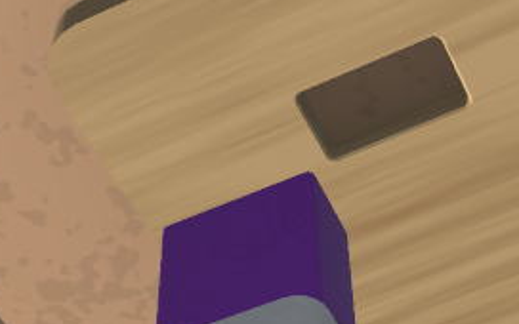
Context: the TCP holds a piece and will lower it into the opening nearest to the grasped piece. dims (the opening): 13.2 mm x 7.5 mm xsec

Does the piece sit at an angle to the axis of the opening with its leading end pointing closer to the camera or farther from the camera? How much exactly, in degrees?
0°
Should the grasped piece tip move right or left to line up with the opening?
Right
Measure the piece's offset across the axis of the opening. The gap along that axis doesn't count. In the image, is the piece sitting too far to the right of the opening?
No
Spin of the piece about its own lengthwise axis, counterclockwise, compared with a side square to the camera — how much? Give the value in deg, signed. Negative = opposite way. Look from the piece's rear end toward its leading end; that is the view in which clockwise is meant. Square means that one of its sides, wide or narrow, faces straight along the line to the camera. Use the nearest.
25
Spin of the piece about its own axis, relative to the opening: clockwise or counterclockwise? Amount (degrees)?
1° clockwise
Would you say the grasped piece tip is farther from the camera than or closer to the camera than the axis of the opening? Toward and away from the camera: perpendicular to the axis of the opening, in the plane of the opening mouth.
Farther
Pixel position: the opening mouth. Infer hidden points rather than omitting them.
[383, 100]
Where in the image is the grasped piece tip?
[255, 233]
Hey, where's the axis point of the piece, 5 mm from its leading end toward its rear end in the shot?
[255, 273]
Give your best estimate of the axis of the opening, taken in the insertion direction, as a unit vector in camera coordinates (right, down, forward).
[-0.04, -0.61, 0.79]
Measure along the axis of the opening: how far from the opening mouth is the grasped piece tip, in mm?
14.8 mm
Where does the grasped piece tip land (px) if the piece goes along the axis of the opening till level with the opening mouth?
[254, 128]
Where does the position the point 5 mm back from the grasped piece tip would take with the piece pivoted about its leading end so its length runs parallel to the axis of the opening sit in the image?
[255, 273]
